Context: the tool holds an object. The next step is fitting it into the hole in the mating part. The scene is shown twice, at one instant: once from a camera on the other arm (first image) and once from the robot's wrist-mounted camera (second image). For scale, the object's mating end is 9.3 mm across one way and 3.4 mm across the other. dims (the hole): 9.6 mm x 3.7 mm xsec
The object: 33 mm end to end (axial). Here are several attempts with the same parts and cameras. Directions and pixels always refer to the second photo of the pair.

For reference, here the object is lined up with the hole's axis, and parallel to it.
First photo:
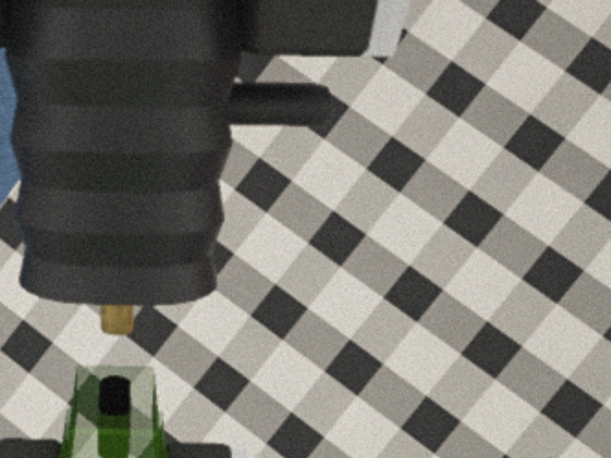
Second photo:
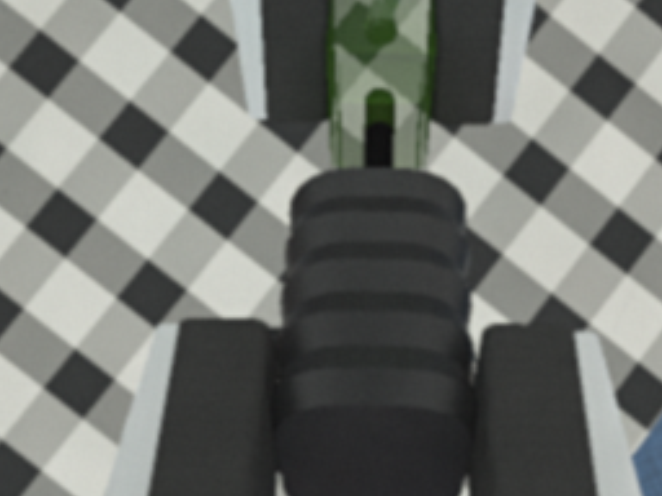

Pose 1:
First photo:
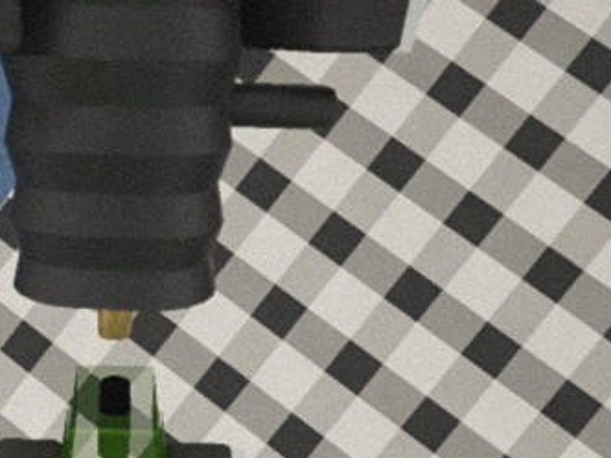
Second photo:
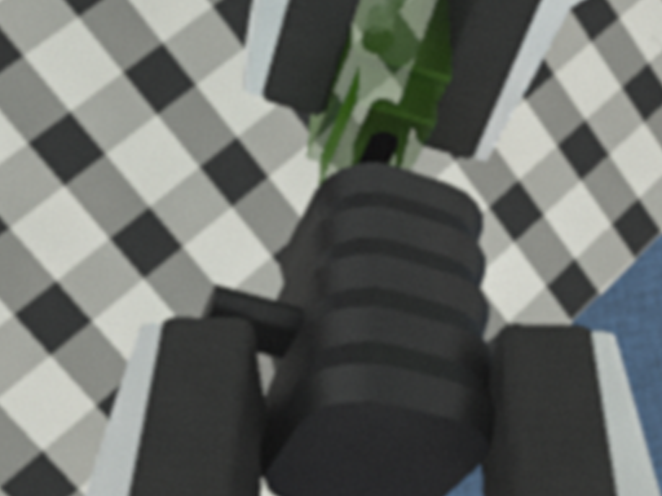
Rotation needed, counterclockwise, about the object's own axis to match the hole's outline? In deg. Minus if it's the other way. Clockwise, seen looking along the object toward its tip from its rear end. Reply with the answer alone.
2.8
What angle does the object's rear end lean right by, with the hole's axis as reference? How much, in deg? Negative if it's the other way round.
-0.3
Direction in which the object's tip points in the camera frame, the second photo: [0.04, -0.80, 0.59]

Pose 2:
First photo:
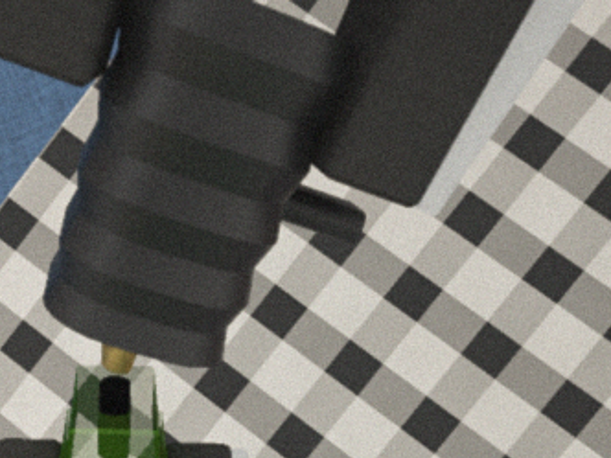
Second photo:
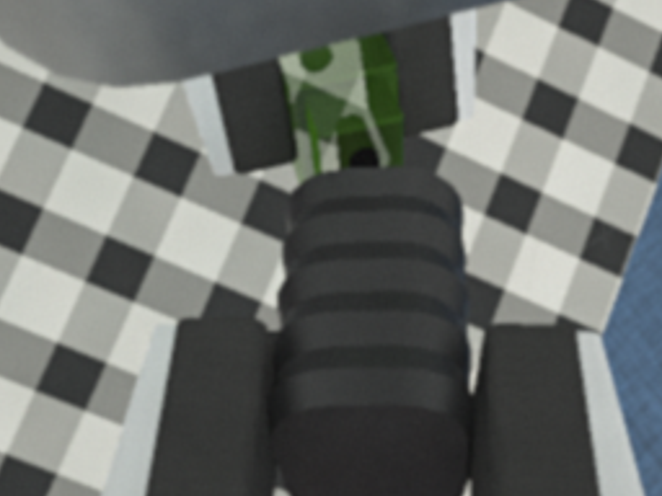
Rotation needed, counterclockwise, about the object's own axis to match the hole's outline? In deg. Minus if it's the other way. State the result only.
-1.2
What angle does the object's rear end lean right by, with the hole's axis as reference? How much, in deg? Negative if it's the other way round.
-16.4
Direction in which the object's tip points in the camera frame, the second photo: [0.04, -0.81, 0.59]

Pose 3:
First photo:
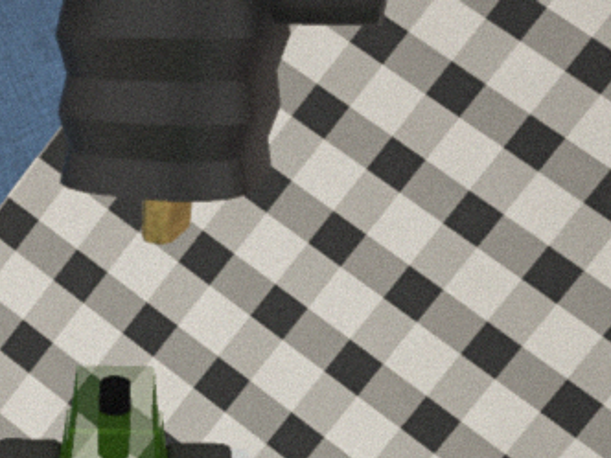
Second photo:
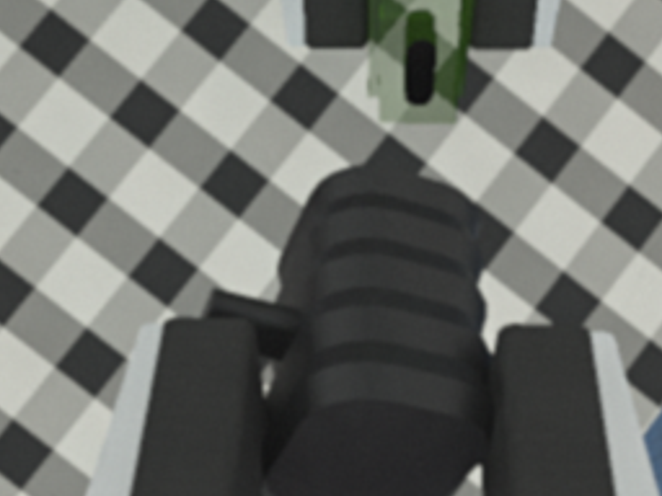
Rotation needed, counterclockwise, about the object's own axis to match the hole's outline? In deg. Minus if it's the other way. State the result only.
21.5
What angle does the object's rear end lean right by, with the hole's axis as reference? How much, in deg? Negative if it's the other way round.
0.4
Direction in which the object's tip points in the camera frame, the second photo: [0.02, -0.80, 0.60]

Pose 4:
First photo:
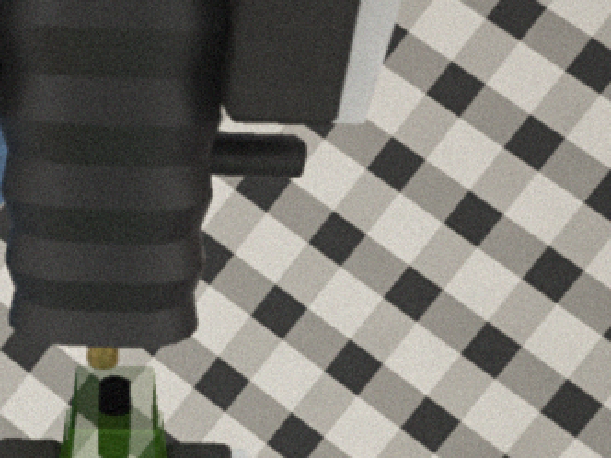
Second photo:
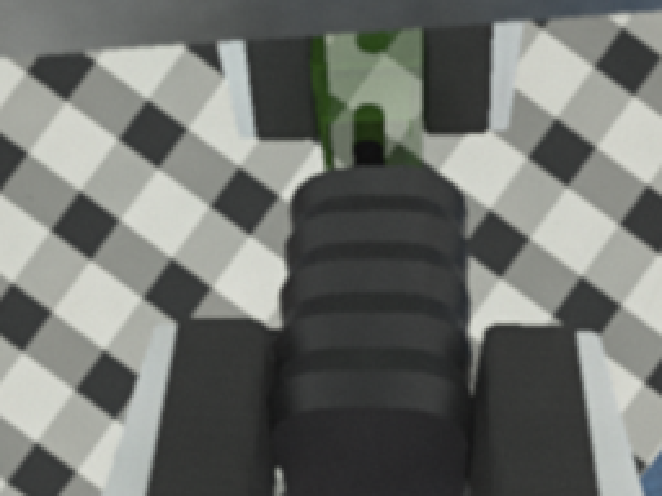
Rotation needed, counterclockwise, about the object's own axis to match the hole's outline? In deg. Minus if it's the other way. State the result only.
0.1
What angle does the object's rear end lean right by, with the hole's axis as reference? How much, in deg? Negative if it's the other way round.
-0.9
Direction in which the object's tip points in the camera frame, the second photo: [0.05, -0.81, 0.58]

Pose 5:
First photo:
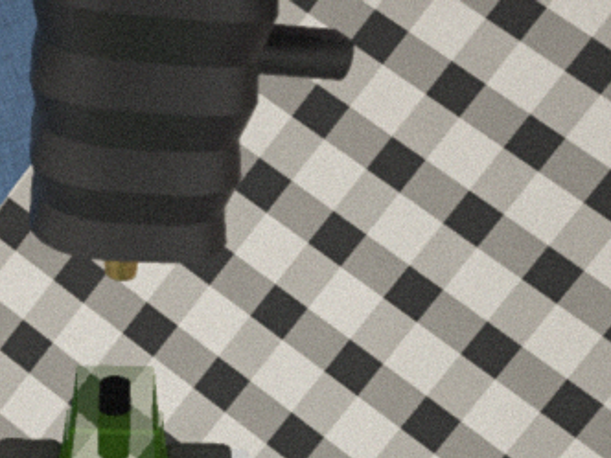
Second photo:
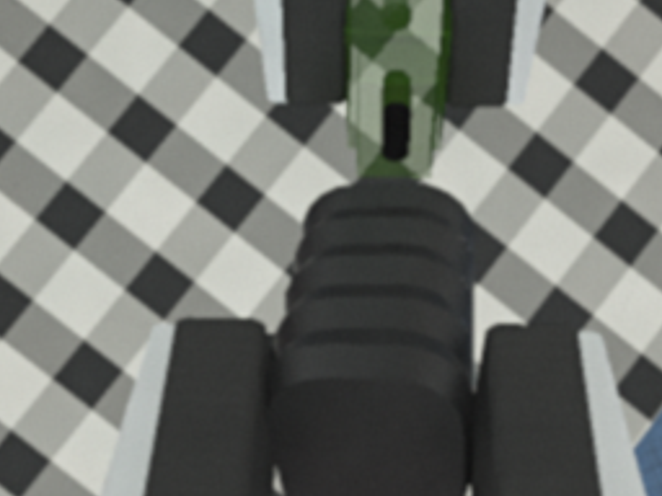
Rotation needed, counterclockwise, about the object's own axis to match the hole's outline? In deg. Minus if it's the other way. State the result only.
-5.6
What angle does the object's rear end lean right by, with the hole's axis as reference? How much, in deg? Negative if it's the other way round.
-4.0
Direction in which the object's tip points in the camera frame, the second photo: [0.11, -0.69, 0.72]
